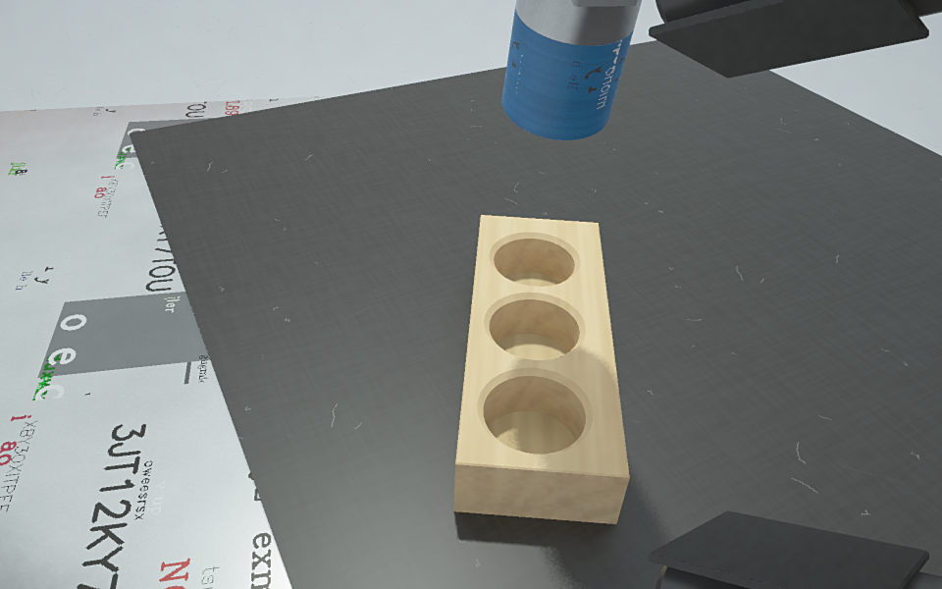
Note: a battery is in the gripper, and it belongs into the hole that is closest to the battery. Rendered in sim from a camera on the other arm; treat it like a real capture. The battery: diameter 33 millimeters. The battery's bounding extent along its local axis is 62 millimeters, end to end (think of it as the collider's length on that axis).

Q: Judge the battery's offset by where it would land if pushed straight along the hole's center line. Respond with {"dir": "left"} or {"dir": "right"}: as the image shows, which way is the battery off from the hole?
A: {"dir": "left"}

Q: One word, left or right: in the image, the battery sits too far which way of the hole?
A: left

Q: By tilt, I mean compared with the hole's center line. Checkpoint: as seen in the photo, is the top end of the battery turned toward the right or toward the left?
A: right

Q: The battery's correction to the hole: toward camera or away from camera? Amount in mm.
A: Toward camera, 5.3 mm.

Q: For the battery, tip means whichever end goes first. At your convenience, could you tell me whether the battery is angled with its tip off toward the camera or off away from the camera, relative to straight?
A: Away

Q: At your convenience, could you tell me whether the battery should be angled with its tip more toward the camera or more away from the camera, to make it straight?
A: Toward
